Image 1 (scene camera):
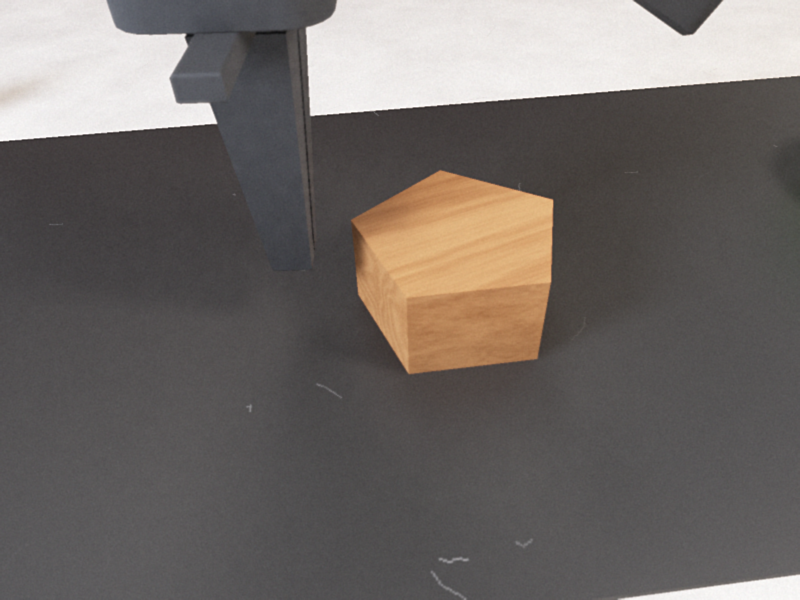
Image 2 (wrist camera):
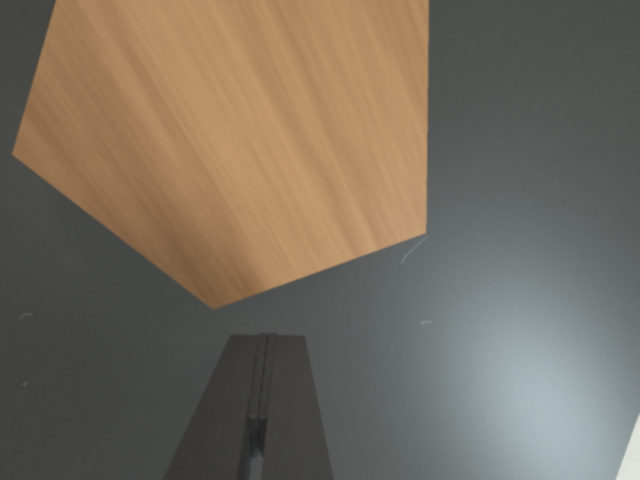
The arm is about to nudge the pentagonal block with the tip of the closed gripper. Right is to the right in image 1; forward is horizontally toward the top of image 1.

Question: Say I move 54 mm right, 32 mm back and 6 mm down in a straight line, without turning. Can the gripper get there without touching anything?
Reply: No.
